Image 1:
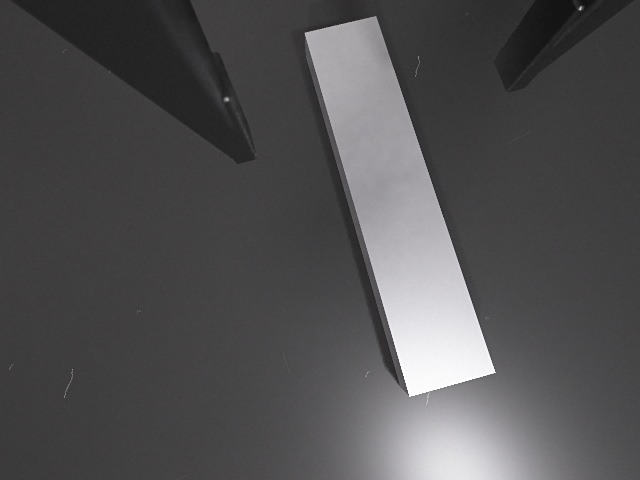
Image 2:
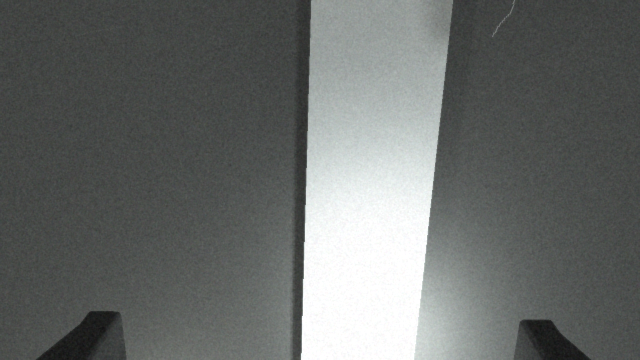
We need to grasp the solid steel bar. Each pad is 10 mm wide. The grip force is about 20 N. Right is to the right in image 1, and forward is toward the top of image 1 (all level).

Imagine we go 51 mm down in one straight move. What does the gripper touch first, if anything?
Nothing
